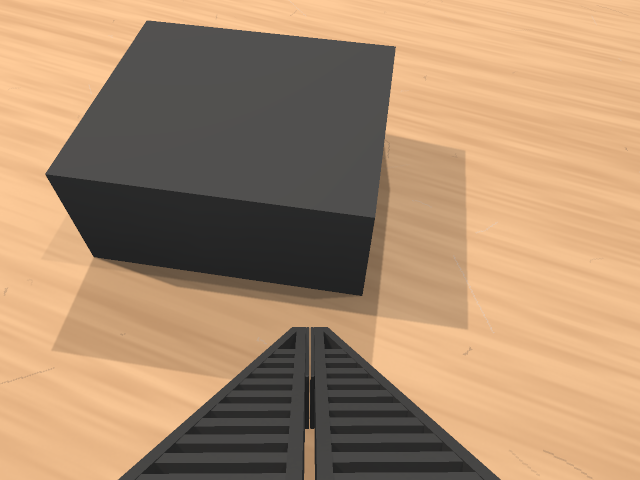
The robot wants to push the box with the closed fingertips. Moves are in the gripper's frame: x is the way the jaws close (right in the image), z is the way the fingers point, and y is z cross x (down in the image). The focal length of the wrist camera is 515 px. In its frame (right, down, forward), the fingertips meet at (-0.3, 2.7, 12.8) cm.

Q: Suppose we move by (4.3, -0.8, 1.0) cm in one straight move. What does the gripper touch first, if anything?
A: Nothing

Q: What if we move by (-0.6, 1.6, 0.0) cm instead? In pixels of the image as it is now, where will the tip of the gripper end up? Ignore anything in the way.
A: (284, 407)
